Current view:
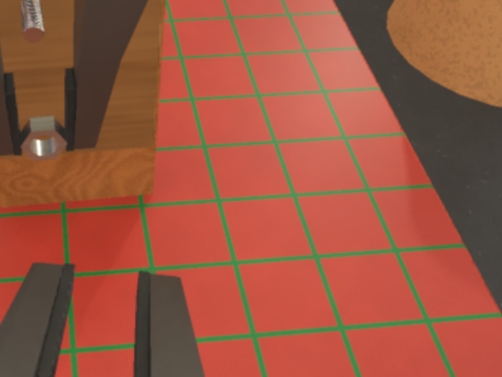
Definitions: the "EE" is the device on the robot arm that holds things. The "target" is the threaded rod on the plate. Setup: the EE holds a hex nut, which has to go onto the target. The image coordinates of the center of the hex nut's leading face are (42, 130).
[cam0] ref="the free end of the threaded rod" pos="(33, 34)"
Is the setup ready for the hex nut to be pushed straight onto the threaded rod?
Yes. It's lined up and straight, so slide it straight on.
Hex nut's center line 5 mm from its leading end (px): (44, 145)
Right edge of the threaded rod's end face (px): (44, 34)
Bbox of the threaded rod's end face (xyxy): [23, 26, 44, 43]
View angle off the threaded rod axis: 36°
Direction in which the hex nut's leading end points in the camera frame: [-0.14, -0.68, 0.72]
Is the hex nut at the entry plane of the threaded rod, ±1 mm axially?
No
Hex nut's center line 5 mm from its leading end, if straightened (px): (43, 145)
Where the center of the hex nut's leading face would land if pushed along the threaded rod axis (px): (33, 34)
